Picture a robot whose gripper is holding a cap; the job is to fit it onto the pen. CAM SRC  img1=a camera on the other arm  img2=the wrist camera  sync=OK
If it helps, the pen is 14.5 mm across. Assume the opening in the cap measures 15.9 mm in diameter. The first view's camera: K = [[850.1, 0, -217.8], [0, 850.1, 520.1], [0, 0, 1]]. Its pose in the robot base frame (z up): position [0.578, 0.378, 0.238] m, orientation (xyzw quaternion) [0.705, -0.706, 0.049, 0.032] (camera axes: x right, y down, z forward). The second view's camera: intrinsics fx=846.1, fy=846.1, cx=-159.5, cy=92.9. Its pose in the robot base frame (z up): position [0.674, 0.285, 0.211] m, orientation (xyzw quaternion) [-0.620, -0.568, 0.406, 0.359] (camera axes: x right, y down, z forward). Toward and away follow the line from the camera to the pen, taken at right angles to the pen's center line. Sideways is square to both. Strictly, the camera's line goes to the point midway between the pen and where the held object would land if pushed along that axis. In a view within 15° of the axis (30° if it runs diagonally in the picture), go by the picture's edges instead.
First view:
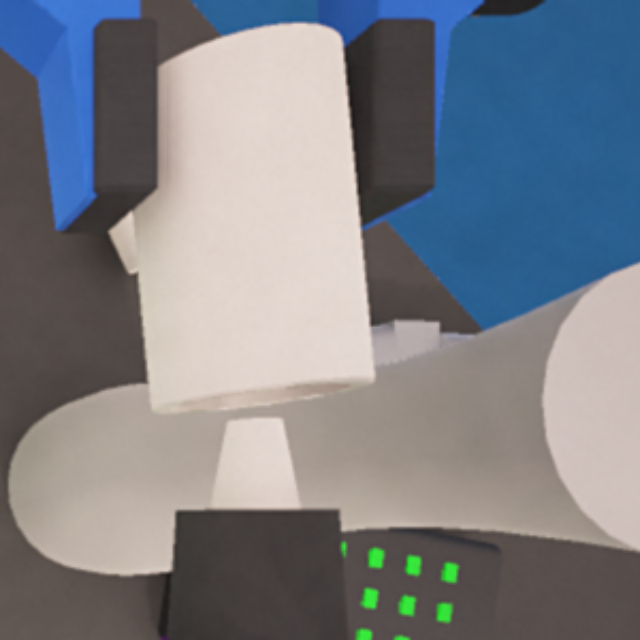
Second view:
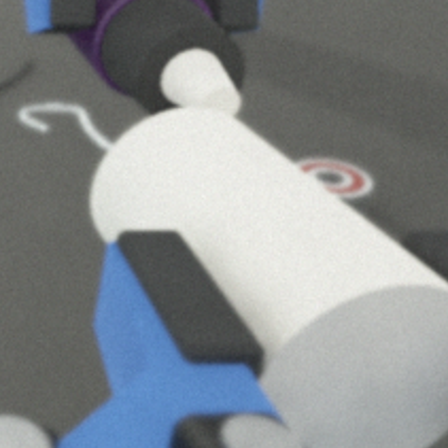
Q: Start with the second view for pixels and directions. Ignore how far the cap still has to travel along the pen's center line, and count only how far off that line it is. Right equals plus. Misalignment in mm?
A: -9.7 mm

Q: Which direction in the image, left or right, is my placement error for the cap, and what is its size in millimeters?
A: Left, 9.7 mm

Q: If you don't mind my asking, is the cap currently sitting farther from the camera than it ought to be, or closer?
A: farther

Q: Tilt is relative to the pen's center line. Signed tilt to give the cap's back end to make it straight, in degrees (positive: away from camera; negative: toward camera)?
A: -4°

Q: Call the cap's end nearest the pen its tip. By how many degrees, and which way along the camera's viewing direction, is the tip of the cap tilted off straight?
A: 4° toward the camera
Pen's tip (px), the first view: (254, 420)
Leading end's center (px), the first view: (257, 398)
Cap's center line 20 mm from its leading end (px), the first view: (238, 201)
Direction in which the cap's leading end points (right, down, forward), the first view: [0.10, 1.00, 0.00]
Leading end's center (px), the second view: (174, 185)
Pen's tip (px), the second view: (220, 104)
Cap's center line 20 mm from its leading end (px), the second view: (278, 293)
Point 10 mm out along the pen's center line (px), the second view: (263, 144)
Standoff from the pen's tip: 3.2 mm
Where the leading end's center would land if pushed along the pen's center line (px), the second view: (163, 171)
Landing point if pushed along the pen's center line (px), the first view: (257, 430)
